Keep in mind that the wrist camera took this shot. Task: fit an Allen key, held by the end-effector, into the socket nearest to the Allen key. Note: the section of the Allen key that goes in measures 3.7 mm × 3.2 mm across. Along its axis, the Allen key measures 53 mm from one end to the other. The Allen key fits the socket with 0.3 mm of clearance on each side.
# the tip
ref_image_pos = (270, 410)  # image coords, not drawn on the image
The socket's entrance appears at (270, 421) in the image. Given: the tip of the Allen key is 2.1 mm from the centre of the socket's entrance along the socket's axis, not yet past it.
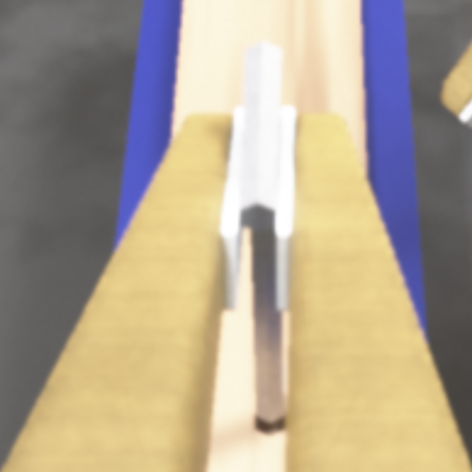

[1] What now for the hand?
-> It's lined up and straight, so guide it straight in.

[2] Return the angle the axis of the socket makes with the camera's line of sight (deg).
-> 36°

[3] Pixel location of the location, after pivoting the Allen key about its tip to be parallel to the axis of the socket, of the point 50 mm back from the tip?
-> (261, 79)
